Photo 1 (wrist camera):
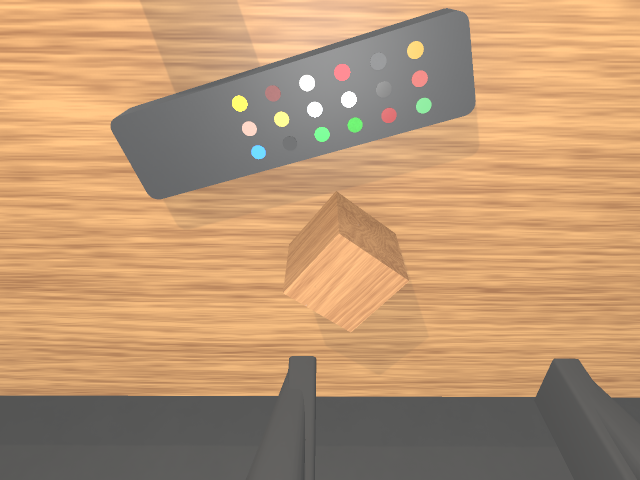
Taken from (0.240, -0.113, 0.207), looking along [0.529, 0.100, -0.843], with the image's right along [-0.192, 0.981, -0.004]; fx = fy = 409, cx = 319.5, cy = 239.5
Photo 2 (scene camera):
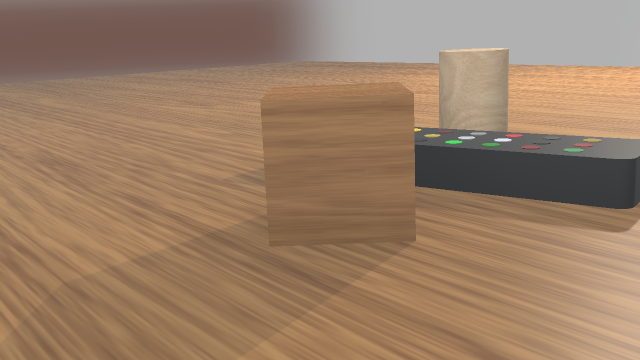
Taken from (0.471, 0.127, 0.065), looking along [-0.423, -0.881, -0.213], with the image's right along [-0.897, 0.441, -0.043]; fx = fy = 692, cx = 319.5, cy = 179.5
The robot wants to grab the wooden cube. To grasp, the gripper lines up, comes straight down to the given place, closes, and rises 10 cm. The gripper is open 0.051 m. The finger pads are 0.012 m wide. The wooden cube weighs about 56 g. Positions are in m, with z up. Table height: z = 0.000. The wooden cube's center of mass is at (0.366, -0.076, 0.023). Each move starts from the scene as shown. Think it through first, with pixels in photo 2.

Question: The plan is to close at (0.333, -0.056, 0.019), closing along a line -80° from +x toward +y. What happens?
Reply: Open fingertips: (403, 157) and (519, 177)
Their height above the table: 0.019 m
Way in: a finger hits the wooden cube at (394, 83).
Answer: A finger hits the wooden cube on the way in.

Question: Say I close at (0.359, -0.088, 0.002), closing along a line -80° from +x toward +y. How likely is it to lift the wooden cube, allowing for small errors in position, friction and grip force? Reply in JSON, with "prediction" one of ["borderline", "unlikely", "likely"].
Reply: Open fingertips: (301, 195) and (390, 220)
Their height above the table: 0.002 m
Way in: a finger hits the wooden cube at (373, 93).
Answer: {"prediction": "unlikely"}
